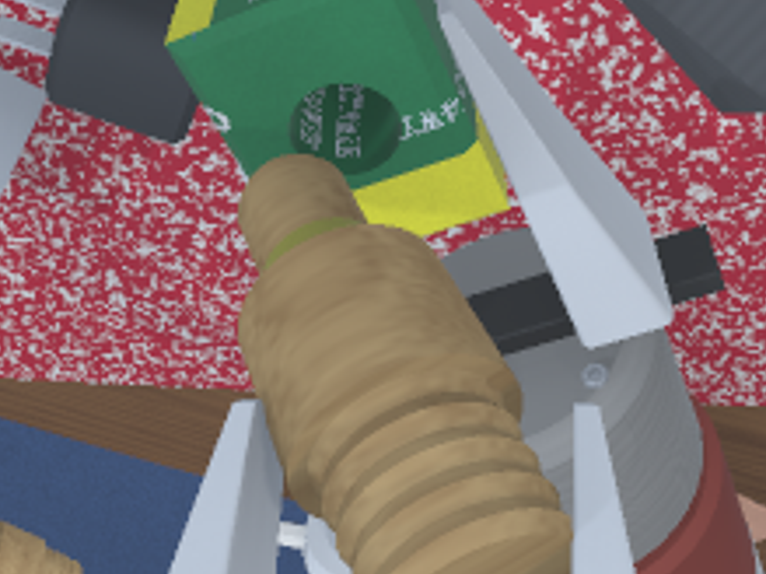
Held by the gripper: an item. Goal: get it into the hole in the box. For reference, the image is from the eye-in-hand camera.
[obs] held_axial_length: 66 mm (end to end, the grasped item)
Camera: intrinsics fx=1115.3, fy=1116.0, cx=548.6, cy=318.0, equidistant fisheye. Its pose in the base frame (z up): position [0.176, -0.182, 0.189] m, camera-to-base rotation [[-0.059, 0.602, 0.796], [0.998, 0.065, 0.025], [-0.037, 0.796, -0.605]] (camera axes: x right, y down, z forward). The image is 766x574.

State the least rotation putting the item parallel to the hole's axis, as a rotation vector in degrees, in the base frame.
[19, -1, 3]
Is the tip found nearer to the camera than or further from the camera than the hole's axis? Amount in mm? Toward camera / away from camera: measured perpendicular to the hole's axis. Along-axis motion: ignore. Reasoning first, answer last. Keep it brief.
Tip at (288, 193), hole at (345, 130)
Gap along the axis ≈ 7.9 mm
Pushed straight in, it lands at (291, 158)
Its miss has a component of 31.2 px further from the camera
Scale that way ≈ 5.78 px/mm
Offset = 31.2 / 5.78 = 5.4 mm
=> 5.4 mm further
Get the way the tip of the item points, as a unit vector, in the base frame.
[0.09, -0.47, -0.88]
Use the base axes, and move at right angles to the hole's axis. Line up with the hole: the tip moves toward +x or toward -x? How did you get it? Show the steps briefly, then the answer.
Move to the right ≈ 7.1 mm, along [0.15, 0.98, -0.12]
Move further from the camera ≈ -5.4 mm, along [0.98, -0.13, 0.15]
x: 7.1 × 0.15 + -5.4 × 0.98 = -4.2 mm
=> -x
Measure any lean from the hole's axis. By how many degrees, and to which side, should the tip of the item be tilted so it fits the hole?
20° to the right
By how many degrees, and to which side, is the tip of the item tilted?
20° to the left
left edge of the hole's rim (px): (288, 126)
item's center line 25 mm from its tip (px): (347, 319)
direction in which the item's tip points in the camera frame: [-0.44, -0.67, 0.59]
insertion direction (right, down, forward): [-0.11, -0.71, 0.69]
